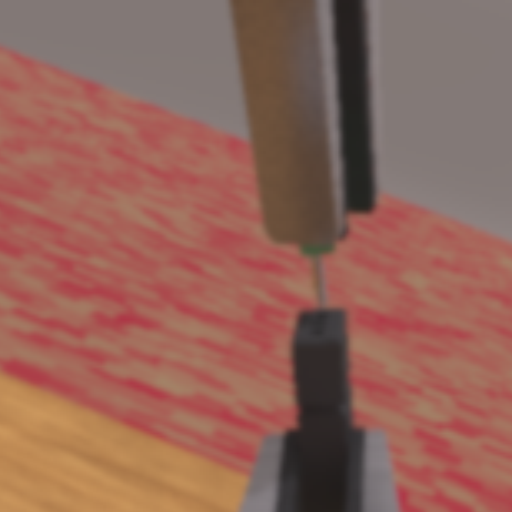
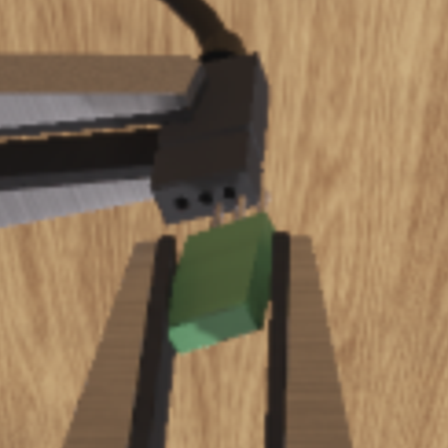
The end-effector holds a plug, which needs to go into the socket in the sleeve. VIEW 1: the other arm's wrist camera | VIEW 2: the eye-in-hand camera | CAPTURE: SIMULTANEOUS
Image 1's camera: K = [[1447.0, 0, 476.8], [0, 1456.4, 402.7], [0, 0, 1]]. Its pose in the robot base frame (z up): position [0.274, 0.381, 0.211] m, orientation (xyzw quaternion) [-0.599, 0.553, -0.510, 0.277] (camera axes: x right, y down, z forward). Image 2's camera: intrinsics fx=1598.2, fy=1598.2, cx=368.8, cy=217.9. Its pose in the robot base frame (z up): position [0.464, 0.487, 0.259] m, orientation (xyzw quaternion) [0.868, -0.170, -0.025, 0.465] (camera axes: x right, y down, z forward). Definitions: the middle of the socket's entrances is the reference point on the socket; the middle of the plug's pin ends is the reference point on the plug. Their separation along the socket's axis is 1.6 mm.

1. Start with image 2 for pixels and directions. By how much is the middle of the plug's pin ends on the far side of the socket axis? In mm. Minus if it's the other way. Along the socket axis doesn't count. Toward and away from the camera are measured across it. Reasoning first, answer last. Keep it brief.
Image 2: tip at (242, 199), socket at (204, 198)
Image 1: tip at (320, 295), socket at (319, 323)
Let g be the gap along the axis, d the offset away from image 2's camera, and s the offset to the right in image 2
s ≈ 3.8 mm
In image 2 it looks -0.4 mm out along the axis: 0.6 g + 0.8 d - 0.02 s = -0.4
In image 1 it looks 2.9 mm out along the axis: 0.94 g - 0.15 d + 0.29 s = 2.9
Solving: g = 1.7 mm, d = -1.6 mm
=> -1.6
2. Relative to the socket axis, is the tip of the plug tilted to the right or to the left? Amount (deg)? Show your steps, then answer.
Tip at (242, 199)
20 mm back along its center line: (212, 328)
If it were straight, that would be at (229, 331)
The difference has a component of 17.5 px to the left
At about 11.14 px/mm, that's 17.5 / 11.14 = 1.6 mm
Its back end leans asin(1.6 / 20) = 5° that way, so its tip points to the right
=> right, 5°
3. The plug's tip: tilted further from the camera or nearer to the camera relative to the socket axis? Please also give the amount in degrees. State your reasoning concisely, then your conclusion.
Tip at (242, 199)
20 mm back along its center line: (212, 328)
If it were straight, that would be at (229, 331)
The difference has a component of 0.5 px nearer to the camera
At about 8.38 px/mm, that's 0.5 / 8.38 = 0.1 mm
Its back end leans asin(0.1 / 20) = 0° that way
=> 0°
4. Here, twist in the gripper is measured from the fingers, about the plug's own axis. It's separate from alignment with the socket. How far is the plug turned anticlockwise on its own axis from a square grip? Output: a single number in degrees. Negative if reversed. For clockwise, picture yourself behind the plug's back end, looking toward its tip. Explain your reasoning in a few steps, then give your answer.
Across its tip, its midline runs from (216, 208) to (269, 191)
Square in the fingers, that would run from (213, 199) to (272, 200)
So it's rolled about 23° anticlockwise
=> 23
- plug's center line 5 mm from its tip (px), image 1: (315, 250)
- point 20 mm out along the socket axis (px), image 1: (305, 129)
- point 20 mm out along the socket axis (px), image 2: (187, 328)
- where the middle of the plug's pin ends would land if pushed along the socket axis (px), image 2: (243, 190)
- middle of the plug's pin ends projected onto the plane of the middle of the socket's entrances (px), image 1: (321, 310)
